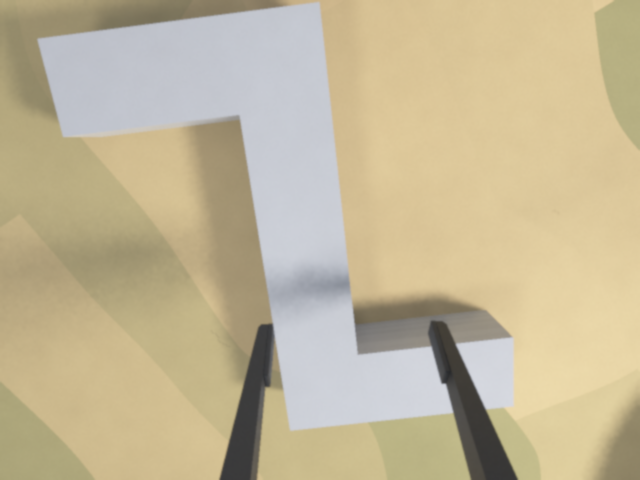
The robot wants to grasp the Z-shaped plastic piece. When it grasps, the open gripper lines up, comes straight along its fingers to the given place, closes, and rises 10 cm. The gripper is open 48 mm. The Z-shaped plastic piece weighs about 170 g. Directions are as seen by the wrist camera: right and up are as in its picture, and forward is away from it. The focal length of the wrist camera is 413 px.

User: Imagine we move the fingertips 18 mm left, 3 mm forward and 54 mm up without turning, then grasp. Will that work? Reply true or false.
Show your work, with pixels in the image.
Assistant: Open fingertips: [219, 155] and [371, 153]
Their height above the table: 30 mm
Way in: clear.
Between the pads: nothing. They close 4 mm short of it.
Answer: false

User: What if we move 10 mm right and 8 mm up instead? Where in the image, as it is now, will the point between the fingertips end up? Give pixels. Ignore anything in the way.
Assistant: [383, 302]
